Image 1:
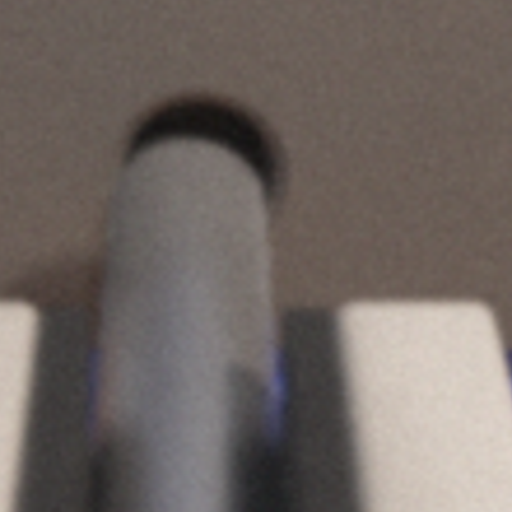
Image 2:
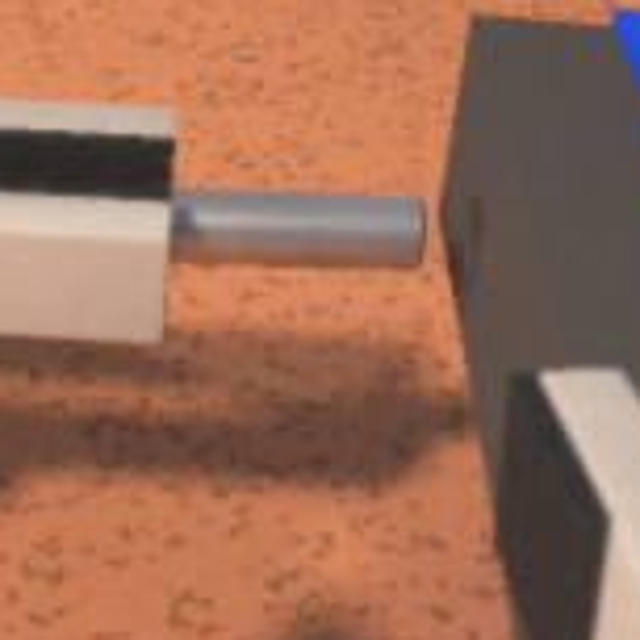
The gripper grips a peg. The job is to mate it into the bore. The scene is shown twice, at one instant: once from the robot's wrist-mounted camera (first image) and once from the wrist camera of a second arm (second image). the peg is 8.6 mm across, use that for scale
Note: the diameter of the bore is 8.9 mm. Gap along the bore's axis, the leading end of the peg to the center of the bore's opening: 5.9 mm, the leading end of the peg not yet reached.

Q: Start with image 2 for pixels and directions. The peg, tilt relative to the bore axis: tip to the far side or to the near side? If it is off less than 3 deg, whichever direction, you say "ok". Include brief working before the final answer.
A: If it were straight, the peg would be seen about 81° from end-on
It's seen about 82° from end-on
Its tail end leans 82 - 81 = 1° to the far side, so its tip points to the near side
So: ok
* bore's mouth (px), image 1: (198, 177)
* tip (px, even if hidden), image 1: (186, 208)
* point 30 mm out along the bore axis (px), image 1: (201, 404)
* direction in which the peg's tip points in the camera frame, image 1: [0.00, -0.41, 0.91]
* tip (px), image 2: (421, 233)
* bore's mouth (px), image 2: (472, 243)
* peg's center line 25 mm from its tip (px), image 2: (199, 226)
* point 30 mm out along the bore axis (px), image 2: (207, 226)
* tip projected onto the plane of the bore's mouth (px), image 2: (472, 237)
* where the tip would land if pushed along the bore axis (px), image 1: (186, 170)
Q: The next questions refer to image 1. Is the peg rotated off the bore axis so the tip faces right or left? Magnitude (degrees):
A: 0 deg
